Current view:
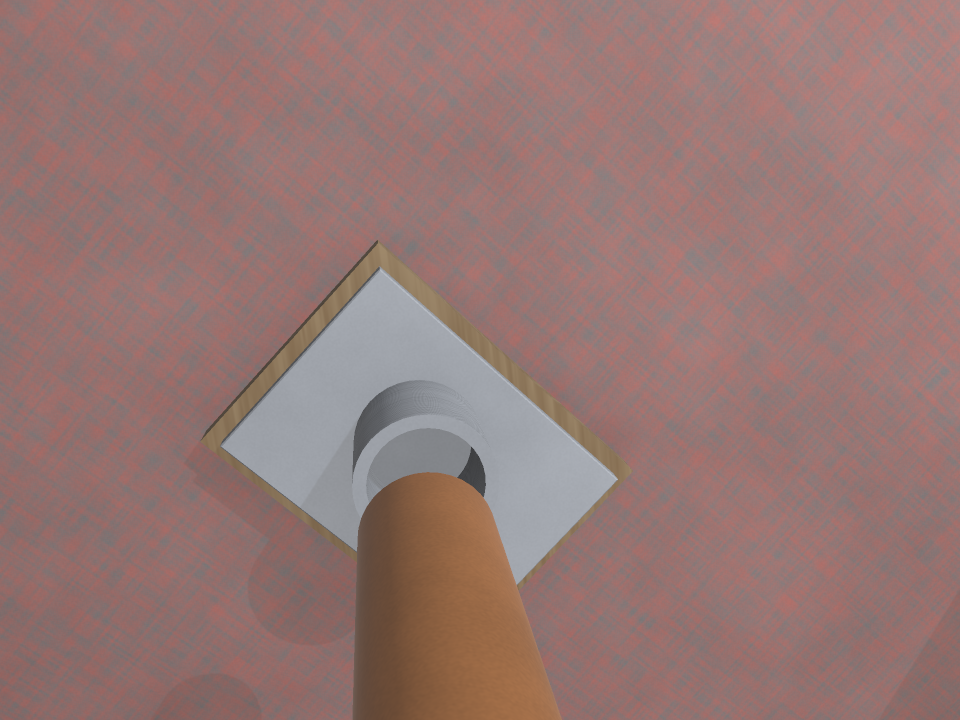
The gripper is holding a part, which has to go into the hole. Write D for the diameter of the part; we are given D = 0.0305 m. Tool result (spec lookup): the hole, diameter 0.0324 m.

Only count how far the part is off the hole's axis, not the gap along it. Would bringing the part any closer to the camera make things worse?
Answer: Yes
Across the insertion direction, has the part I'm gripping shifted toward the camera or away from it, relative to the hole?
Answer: It has shifted toward the camera.
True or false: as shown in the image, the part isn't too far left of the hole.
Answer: False
